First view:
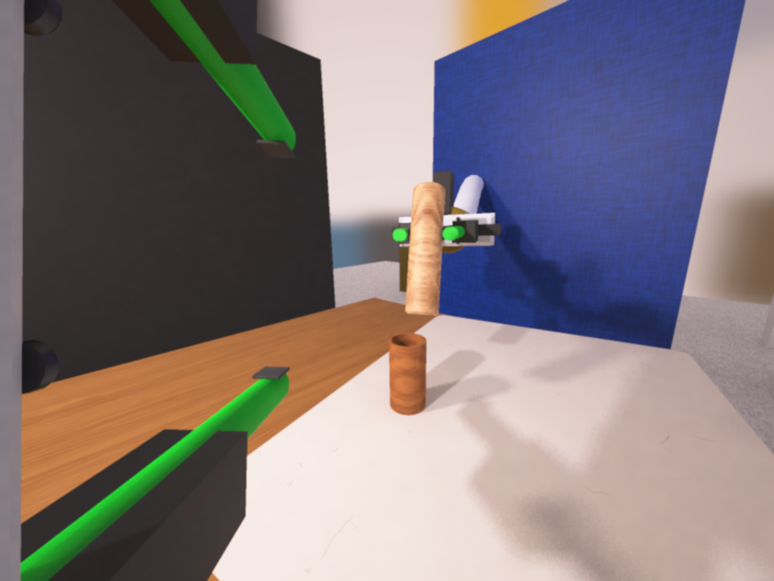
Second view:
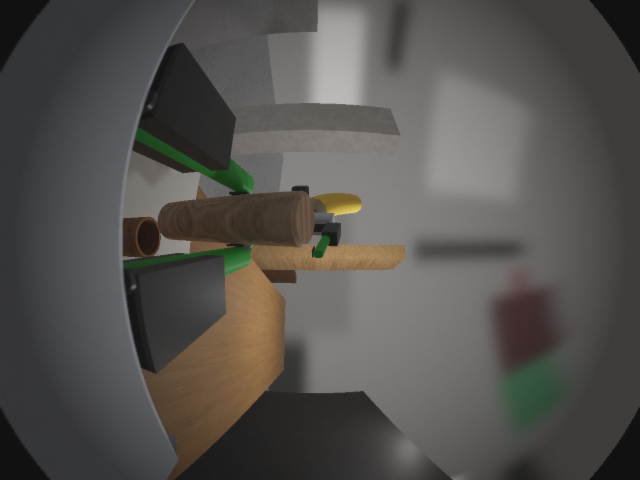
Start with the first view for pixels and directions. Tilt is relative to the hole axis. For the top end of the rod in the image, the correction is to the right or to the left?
left
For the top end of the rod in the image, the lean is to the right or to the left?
right
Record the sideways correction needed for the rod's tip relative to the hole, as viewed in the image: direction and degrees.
Right, 3°
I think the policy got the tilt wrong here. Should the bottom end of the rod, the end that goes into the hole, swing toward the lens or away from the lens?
away
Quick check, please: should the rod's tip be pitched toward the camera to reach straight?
No
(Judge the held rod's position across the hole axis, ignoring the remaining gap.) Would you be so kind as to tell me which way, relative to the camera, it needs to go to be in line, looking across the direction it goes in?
Away from the camera
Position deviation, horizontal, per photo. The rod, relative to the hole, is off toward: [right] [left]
Right
